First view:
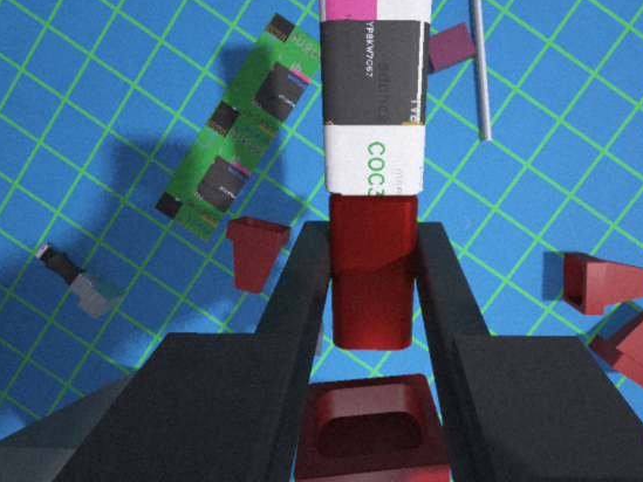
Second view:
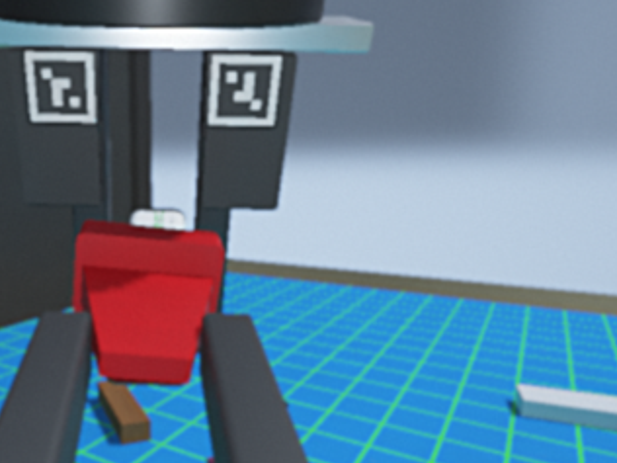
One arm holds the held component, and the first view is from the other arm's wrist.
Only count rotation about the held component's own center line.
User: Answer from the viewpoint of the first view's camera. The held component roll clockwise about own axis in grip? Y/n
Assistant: no
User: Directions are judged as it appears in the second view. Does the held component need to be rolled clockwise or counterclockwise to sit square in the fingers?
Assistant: counterclockwise
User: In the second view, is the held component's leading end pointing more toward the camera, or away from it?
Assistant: away
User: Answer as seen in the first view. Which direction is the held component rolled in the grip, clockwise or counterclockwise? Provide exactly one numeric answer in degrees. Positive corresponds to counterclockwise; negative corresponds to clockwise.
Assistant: 5
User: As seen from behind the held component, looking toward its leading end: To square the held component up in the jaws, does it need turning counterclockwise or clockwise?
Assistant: counterclockwise
